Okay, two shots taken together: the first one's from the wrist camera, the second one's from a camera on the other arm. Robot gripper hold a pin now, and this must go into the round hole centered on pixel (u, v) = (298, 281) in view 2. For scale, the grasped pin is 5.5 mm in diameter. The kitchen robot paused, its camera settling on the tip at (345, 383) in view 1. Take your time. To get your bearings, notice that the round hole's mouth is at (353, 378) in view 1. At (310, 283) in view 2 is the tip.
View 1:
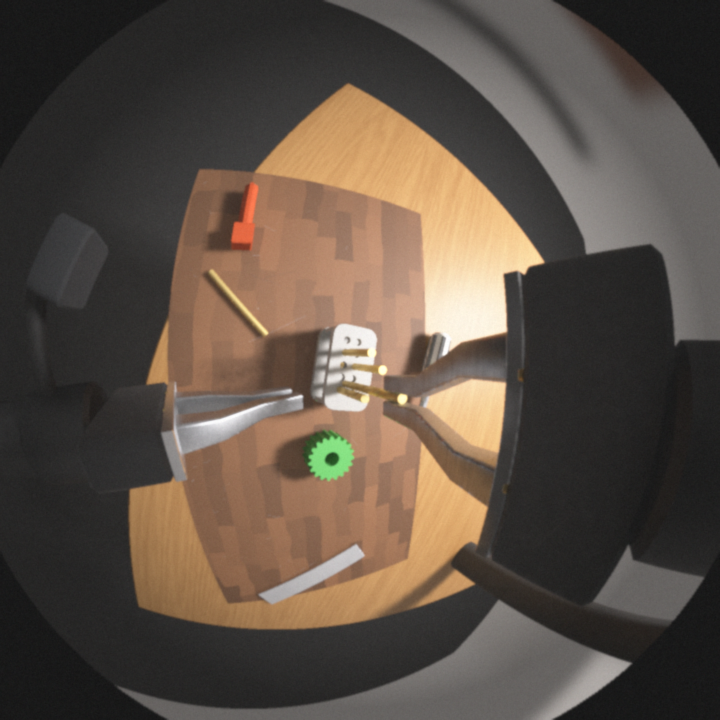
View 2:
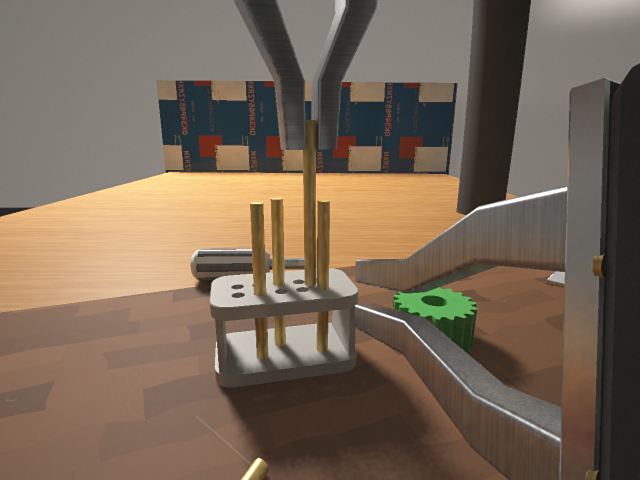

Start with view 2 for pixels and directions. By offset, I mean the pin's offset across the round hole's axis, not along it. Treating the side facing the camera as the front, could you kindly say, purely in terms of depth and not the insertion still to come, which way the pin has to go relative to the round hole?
Toward the back
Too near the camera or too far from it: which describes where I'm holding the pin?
Too near the camera.
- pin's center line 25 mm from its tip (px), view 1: (360, 387)
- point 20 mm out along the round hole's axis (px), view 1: (365, 381)
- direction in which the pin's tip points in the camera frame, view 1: [-0.45, -0.02, 0.89]
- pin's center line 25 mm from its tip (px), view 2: (310, 231)
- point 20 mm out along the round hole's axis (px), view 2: (298, 241)
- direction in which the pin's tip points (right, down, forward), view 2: [0.00, 0.96, 0.27]
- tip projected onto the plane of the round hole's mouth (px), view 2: (310, 286)
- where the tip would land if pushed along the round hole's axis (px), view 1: (344, 383)
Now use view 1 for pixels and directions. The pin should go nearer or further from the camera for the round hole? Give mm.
Further, 6.0 mm.
